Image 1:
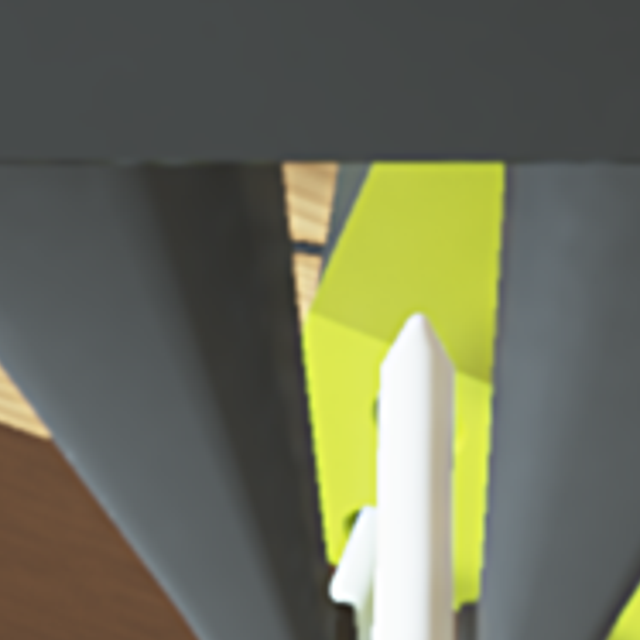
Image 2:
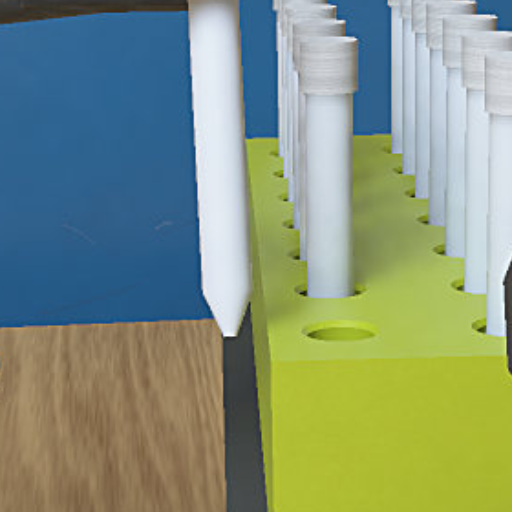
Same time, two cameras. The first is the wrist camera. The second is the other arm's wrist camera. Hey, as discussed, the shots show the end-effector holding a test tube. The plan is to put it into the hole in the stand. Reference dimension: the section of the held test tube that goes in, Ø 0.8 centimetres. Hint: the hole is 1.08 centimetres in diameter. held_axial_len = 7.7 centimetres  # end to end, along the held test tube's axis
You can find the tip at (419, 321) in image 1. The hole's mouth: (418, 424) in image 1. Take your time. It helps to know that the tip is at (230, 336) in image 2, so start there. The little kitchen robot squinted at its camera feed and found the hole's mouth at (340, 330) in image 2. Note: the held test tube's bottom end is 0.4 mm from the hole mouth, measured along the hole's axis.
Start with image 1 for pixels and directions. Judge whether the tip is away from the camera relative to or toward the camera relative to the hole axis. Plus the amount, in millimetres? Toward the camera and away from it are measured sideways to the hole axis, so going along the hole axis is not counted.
17.5 mm toward
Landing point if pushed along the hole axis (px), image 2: (230, 339)
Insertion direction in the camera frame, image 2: [0.04, 0.96, 0.29]
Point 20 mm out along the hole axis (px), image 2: (340, 207)
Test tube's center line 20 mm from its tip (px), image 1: (417, 470)
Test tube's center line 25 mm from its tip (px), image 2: (222, 178)
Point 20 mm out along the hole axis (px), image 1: (368, 551)
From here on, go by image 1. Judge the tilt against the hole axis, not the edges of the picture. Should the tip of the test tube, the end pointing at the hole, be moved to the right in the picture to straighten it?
Yes
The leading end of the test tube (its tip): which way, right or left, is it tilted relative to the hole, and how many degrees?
Left, 17°
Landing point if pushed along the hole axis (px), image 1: (421, 318)
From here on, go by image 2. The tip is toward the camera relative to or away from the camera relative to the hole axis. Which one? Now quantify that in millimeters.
4.0 mm toward
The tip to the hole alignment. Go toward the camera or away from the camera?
Away
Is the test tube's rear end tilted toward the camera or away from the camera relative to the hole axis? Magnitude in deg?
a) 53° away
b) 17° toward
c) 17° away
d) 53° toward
c
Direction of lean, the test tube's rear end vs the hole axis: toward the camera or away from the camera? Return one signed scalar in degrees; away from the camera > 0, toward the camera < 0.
17
